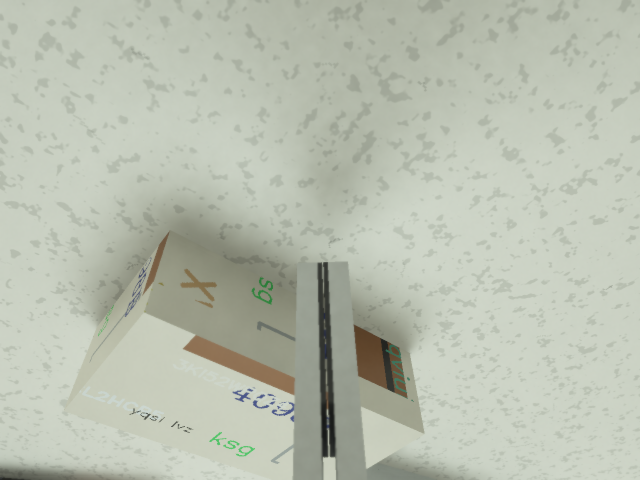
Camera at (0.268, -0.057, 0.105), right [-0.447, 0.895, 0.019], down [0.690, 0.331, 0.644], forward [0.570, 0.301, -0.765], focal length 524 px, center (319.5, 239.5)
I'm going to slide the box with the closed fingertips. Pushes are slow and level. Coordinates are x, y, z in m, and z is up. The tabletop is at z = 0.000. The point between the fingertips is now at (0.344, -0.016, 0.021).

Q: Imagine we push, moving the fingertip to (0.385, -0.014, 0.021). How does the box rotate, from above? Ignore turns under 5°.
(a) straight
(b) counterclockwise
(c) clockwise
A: a

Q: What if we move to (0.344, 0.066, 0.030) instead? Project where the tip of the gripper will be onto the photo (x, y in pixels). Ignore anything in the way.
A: (604, 411)

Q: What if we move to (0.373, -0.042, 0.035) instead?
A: (166, 382)

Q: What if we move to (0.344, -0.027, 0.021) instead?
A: (282, 277)
